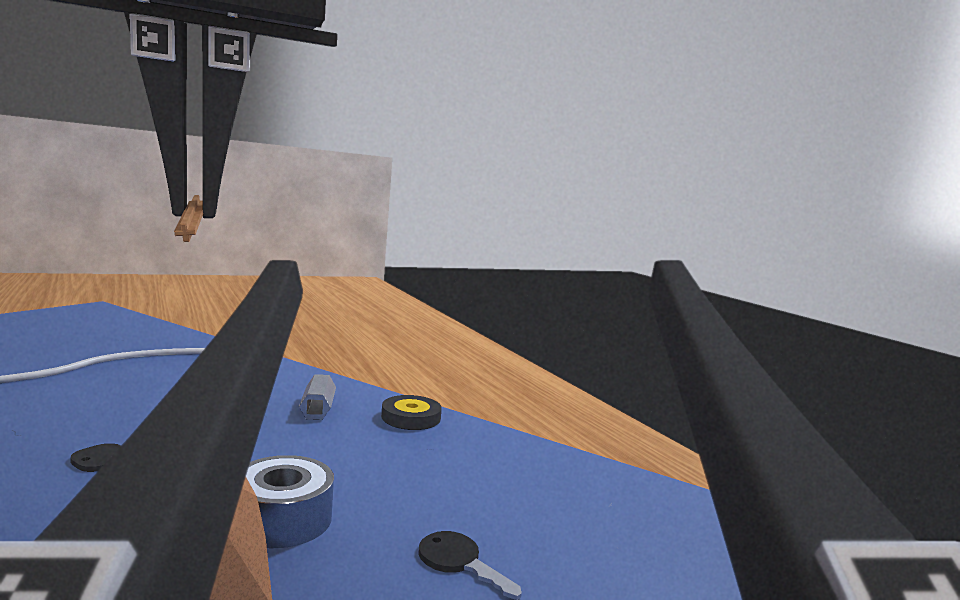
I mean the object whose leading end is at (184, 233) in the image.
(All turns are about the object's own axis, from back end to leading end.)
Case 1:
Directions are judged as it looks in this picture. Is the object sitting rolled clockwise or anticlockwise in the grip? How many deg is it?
8.4° anticlockwise
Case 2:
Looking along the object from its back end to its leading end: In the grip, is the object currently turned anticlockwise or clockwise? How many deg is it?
8.4° clockwise
